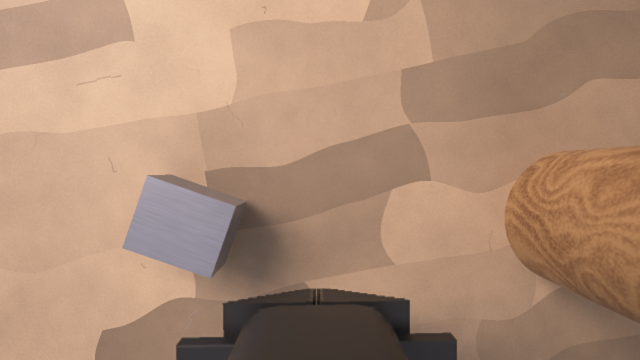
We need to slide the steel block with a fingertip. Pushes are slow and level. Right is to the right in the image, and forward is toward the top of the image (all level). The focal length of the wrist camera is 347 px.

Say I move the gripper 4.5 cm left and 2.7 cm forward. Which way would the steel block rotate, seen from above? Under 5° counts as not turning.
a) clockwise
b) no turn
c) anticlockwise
b
